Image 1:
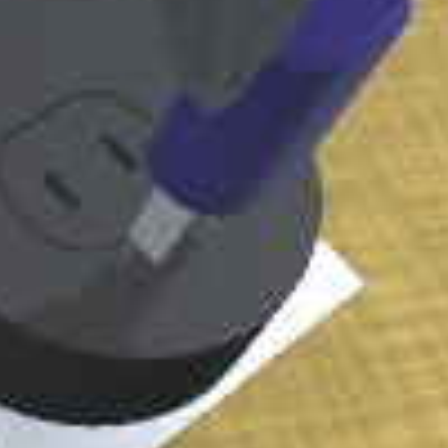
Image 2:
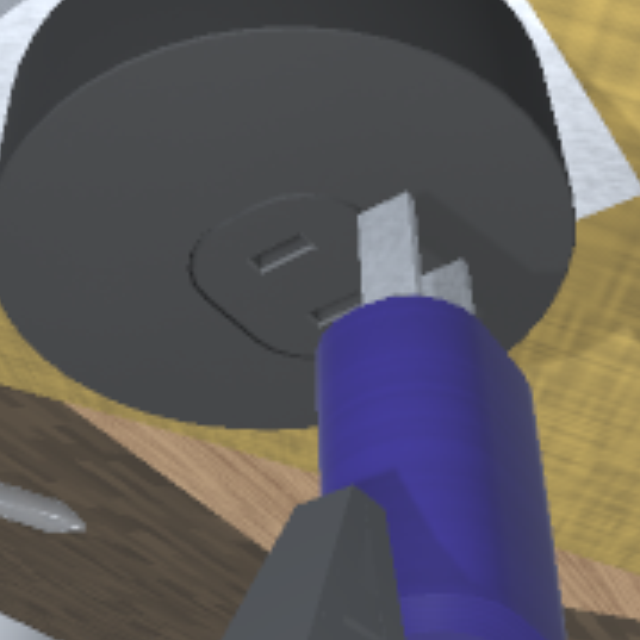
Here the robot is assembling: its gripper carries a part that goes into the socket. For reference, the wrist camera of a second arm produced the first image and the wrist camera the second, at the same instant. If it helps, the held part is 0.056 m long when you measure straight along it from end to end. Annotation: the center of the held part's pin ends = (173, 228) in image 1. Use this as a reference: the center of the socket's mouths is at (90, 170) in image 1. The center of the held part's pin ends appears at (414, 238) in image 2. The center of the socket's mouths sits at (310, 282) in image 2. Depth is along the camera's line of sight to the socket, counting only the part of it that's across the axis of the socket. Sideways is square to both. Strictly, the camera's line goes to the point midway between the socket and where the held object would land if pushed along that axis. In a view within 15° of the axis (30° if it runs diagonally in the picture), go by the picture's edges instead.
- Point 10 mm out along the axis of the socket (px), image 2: (313, 345)

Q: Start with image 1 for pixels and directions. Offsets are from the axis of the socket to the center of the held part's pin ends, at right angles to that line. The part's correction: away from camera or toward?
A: Away from the camera.

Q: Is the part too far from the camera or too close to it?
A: Too close to the camera, by 3.6 mm.
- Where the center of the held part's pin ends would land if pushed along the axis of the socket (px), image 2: (412, 222)

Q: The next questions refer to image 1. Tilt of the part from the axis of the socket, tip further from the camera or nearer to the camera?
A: Nearer

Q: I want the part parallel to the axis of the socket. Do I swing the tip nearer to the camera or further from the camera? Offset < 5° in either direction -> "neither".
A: neither

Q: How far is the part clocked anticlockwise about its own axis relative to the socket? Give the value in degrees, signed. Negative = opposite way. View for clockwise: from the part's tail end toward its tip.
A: 0
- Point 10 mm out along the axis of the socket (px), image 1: (110, 133)
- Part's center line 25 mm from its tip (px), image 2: (430, 409)
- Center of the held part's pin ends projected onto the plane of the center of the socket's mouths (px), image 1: (167, 237)
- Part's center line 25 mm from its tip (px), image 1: (237, 131)

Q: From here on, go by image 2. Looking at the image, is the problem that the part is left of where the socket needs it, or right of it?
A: It's right of it.
